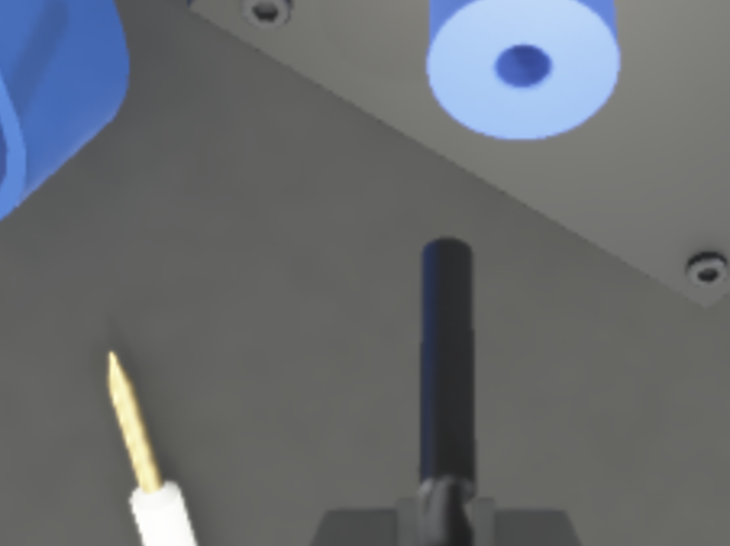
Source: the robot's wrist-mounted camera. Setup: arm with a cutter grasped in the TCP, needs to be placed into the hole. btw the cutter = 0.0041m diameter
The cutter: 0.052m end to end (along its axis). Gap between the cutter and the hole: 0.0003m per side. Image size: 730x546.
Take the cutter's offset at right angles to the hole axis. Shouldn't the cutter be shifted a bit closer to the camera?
Yes
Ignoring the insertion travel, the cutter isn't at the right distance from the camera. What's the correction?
Bring it closer to the camera.
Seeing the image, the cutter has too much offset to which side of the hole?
The left
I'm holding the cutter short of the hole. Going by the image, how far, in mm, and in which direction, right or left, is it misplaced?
6.3 mm, left
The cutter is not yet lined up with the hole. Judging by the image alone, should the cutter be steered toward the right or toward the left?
Toward the right
